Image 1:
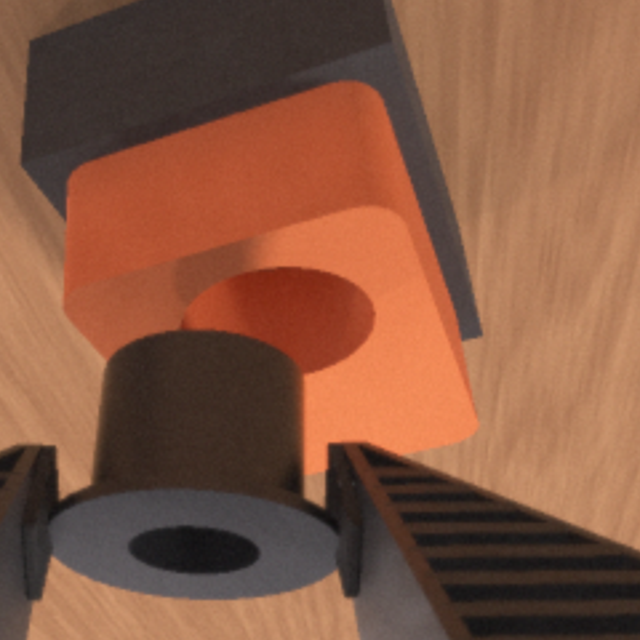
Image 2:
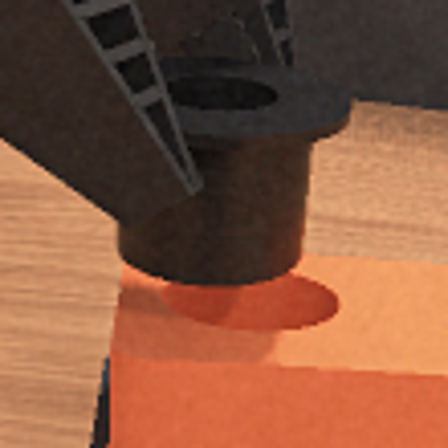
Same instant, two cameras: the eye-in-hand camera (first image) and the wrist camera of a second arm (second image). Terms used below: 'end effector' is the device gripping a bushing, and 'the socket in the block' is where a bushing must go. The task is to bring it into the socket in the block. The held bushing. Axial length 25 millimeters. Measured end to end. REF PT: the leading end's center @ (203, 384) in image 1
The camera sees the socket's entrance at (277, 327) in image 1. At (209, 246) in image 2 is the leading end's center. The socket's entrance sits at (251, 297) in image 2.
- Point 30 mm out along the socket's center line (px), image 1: (294, 507)
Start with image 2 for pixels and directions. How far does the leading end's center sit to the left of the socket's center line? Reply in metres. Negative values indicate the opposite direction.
0.0071
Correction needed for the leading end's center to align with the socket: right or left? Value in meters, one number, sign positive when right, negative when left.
0.0071
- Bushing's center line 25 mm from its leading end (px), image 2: (218, 94)
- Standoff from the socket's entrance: 0.0118 m
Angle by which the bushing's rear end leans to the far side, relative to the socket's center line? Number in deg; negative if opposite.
-5
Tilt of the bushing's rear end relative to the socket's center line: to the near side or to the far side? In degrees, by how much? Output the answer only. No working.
Near side, 5 degrees
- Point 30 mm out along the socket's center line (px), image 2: (264, 122)
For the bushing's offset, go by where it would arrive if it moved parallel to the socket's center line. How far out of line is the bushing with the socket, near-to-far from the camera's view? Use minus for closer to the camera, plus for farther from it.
-9.9 mm
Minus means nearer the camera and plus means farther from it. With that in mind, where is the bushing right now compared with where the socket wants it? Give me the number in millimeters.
-9.9 mm
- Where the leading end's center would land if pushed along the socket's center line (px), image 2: (205, 316)
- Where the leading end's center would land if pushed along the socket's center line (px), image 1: (200, 317)
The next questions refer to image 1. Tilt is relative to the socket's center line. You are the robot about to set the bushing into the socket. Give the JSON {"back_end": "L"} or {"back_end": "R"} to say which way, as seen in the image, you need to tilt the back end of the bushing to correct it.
{"back_end": "R"}
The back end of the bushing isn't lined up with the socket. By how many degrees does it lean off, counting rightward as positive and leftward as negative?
-5°
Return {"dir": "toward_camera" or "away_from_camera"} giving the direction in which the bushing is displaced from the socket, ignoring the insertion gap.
{"dir": "toward_camera"}
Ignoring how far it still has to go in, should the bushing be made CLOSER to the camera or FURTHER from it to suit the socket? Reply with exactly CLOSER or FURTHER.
FURTHER
